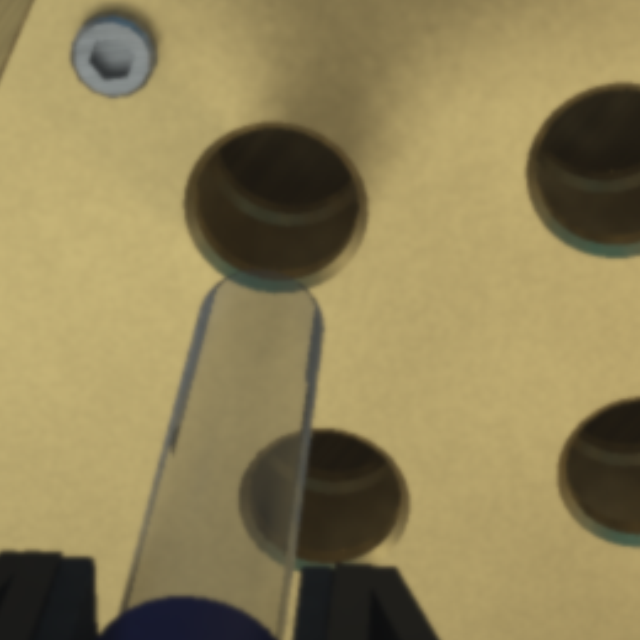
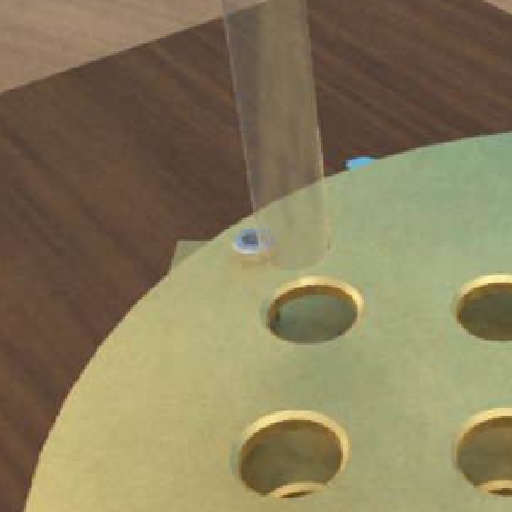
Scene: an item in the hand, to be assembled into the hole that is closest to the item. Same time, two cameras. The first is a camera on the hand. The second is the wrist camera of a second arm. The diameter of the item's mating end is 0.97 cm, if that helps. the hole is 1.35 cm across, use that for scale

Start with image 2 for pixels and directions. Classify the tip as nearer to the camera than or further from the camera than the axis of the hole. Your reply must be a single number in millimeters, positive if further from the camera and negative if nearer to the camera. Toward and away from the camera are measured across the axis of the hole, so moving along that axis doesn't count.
-3

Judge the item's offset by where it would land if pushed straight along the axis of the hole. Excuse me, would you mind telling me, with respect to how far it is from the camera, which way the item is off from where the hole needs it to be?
Too near the camera

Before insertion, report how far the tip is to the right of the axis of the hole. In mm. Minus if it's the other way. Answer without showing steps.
-1

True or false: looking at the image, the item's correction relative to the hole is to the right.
True

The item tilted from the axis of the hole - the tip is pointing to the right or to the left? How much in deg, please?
0°
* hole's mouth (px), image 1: (276, 209)
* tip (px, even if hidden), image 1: (261, 321)
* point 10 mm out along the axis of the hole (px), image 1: (265, 259)
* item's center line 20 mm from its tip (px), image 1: (236, 451)
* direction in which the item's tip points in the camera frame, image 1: [0.03, -0.44, 0.90]
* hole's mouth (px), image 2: (311, 309)
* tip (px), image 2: (295, 250)
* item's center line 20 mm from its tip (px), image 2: (279, 125)
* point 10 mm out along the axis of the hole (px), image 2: (305, 255)
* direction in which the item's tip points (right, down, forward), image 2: [0.01, 0.79, 0.62]
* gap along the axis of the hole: 14 mm
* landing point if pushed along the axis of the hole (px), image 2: (305, 325)
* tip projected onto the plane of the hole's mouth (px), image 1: (276, 249)

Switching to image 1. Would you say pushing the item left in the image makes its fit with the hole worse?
No

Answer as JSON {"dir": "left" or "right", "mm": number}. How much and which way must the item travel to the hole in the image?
{"dir": "left", "mm": 1}
